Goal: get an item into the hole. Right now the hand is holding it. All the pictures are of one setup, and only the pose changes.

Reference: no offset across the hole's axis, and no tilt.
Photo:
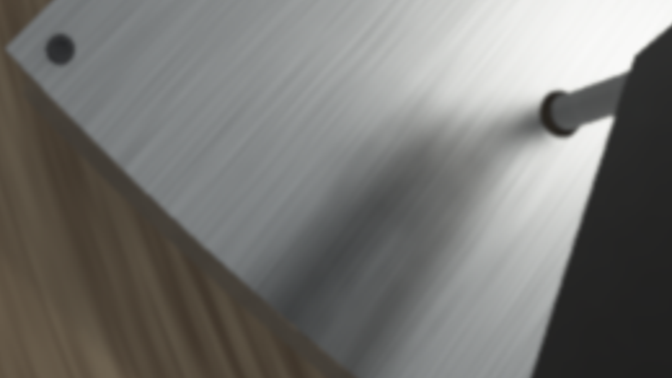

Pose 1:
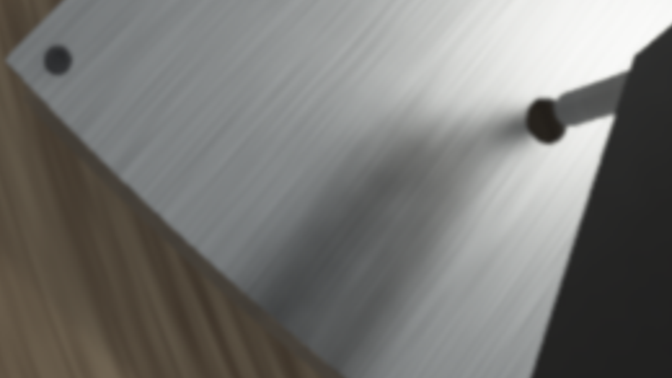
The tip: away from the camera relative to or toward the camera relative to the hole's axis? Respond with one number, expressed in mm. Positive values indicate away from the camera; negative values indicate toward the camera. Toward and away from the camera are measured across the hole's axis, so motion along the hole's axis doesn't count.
+0.8

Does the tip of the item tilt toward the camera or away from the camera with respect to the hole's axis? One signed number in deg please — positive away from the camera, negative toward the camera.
0

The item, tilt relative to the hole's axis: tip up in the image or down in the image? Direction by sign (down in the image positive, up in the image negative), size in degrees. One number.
0

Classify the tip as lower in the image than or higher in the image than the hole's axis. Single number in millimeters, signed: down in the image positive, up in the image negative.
-0.6

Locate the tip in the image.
[570, 109]

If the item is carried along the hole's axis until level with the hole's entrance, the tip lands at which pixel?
[549, 115]

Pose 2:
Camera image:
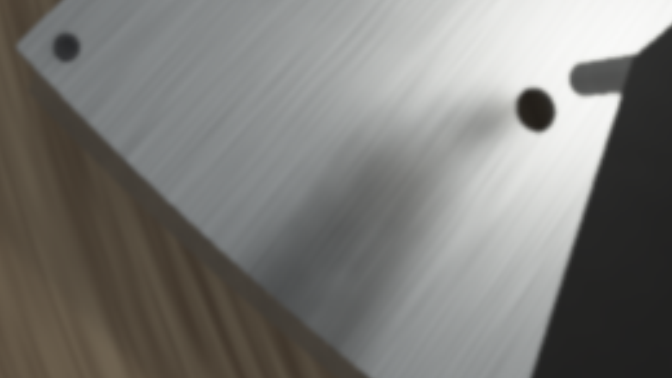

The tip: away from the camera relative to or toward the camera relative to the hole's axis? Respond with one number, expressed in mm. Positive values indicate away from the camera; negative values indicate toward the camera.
+2.6

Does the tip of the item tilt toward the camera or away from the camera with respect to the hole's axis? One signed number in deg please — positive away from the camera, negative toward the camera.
+8

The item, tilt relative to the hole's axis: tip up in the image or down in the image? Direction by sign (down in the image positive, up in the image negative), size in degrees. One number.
-6

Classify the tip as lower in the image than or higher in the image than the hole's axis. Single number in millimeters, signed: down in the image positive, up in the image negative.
-1.8

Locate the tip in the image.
[584, 79]

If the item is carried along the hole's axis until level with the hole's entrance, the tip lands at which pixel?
[544, 95]
